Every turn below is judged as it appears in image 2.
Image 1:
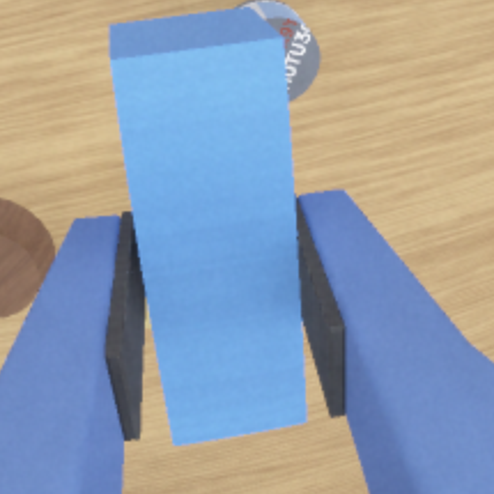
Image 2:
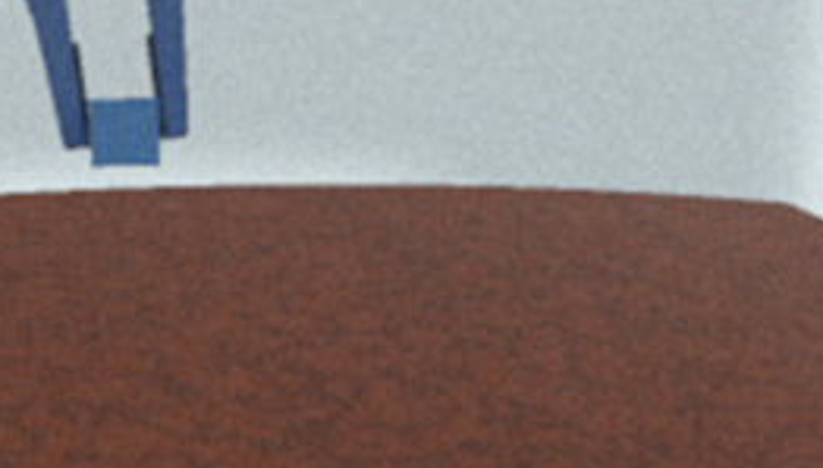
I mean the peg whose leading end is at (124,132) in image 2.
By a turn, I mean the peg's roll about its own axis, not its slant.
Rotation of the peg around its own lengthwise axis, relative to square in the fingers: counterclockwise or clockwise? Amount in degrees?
5.1 deg clockwise
